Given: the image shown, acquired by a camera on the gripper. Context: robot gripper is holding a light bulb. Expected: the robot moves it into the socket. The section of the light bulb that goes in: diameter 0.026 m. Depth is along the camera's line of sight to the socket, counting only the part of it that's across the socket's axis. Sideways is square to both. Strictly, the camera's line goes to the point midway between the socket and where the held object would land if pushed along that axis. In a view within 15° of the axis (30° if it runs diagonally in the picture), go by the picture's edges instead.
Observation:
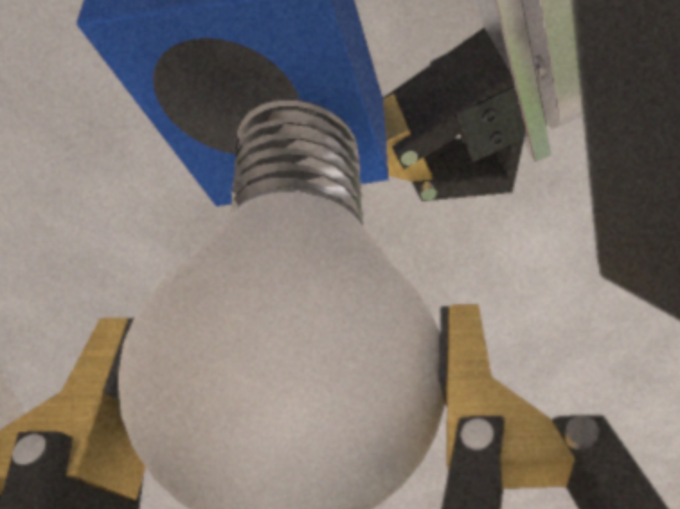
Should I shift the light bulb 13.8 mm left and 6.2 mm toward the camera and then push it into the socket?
Yes. It's already straight, so go ahead.
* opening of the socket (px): (231, 103)
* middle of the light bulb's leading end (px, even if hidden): (299, 144)
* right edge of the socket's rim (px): (302, 119)
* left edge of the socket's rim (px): (153, 85)
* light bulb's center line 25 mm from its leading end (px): (299, 233)
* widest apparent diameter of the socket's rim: 157 px
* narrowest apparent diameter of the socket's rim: 107 px
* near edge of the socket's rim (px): (231, 41)
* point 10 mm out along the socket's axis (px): (227, 137)
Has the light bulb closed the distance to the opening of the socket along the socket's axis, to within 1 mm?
yes
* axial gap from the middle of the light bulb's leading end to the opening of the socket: 0.8 mm
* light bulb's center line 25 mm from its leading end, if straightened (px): (297, 232)
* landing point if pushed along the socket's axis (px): (299, 141)
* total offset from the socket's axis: 15.1 mm
